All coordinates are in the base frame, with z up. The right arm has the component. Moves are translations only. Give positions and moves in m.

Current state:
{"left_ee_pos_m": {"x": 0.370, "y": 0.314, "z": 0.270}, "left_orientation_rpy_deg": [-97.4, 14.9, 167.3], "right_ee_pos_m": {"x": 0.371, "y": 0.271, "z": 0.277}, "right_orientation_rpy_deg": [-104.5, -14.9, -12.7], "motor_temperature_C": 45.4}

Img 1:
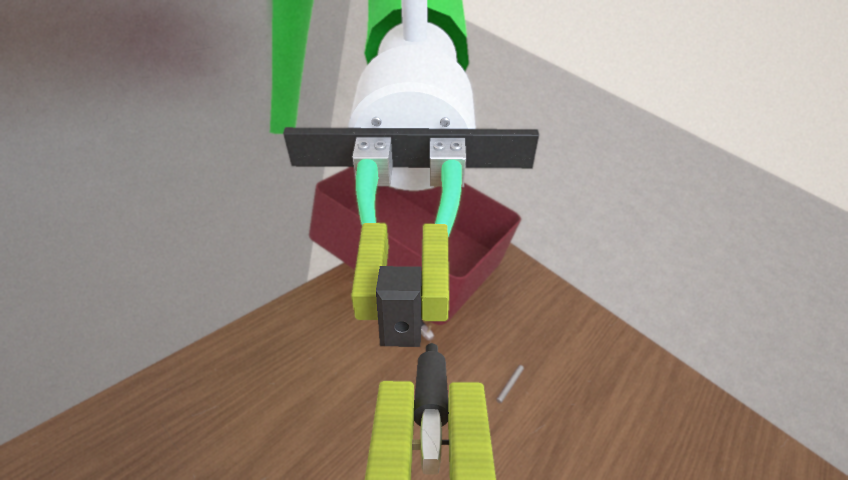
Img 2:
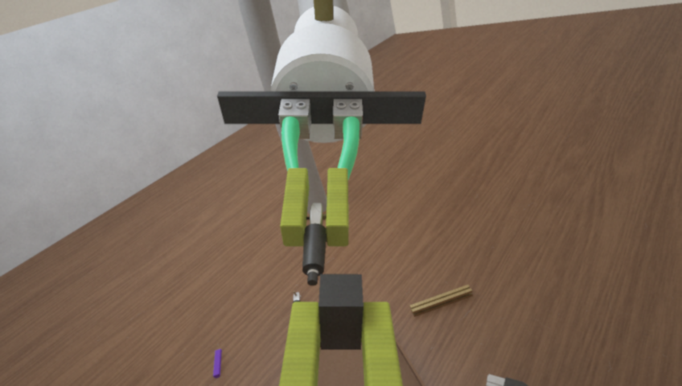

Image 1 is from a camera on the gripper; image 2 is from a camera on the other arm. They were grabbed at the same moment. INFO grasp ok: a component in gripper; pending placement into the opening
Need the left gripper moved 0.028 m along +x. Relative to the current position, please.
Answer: {"x": 0.028, "y": 0.000, "z": 0.000}

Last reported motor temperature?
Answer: 45.4 C
